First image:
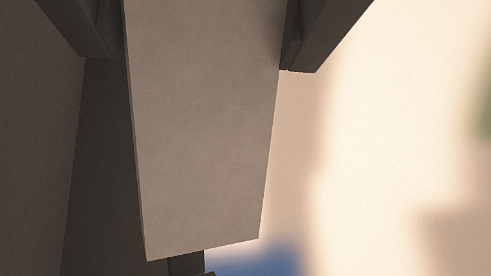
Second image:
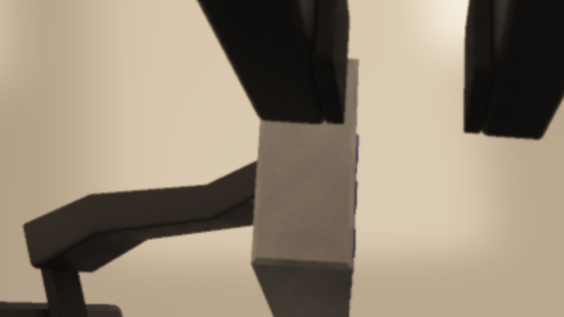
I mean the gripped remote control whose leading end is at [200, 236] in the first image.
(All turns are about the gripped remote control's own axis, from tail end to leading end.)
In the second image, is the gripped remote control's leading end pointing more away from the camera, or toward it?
Toward

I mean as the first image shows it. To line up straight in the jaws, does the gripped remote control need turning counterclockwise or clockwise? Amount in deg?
15.8 degrees clockwise

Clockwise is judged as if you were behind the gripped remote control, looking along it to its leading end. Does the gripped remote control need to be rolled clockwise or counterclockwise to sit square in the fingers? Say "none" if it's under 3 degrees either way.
Clockwise

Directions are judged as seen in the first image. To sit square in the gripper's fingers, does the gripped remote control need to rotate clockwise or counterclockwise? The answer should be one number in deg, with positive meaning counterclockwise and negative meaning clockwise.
-15.8
